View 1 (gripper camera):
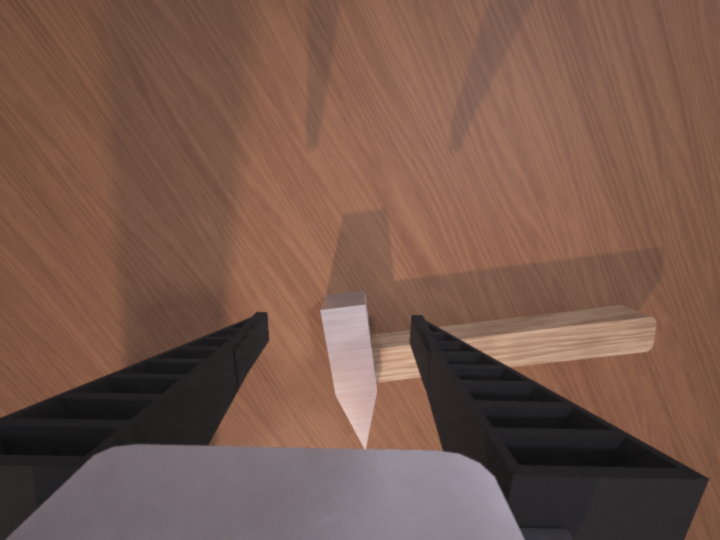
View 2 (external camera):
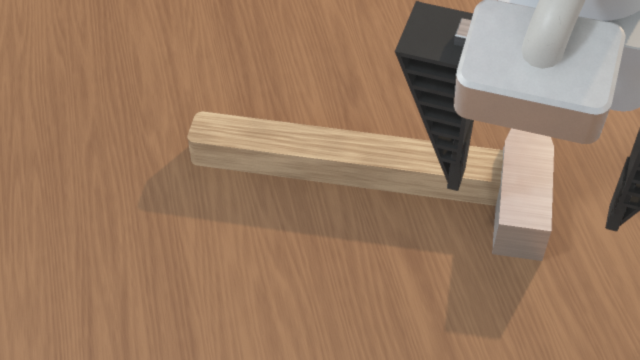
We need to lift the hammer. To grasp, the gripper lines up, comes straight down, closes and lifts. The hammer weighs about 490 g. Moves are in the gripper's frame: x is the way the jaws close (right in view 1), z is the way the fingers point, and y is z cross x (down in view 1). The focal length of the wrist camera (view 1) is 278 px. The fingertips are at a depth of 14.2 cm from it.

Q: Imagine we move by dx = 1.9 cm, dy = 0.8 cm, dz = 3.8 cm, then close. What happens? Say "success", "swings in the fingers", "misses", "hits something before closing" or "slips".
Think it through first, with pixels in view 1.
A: Open fingertips: [317, 312] and [428, 314]
Their height above the table: 0.9 cm
Way in: clear.
The fingers overlap it by 1.7 cm from their tips.
Width at the pads: 2.7 cm
Once gripped, the pads press on it head-on.
Weight: about 490 g
Center of mass: [368, 356], 3.3 cm horizontally from the middle of where it's gripped
The pads can hold that.
Answer: success

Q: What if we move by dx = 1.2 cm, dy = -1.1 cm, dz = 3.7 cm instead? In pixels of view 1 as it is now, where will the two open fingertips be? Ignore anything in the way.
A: [306, 285] and [420, 287]

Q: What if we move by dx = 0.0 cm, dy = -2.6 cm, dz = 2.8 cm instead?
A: [281, 264] and [404, 267]

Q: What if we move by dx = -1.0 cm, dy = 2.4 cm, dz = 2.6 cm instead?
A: [268, 343] and [384, 346]

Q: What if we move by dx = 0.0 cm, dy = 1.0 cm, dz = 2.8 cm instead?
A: [284, 321] and [401, 323]

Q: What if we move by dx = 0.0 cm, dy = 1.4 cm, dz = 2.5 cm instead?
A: [283, 330] and [402, 332]

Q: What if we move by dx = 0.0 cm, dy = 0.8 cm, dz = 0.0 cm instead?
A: [269, 341] and [409, 344]
